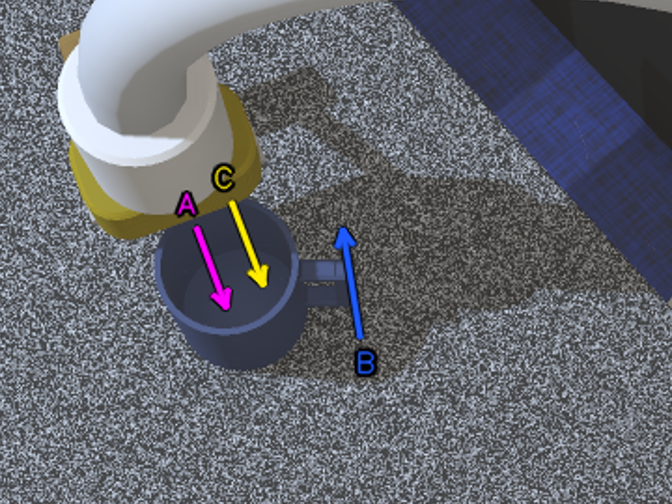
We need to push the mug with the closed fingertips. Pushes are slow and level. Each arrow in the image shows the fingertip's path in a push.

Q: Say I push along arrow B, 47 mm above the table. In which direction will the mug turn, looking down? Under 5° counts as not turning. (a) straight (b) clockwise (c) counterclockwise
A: c
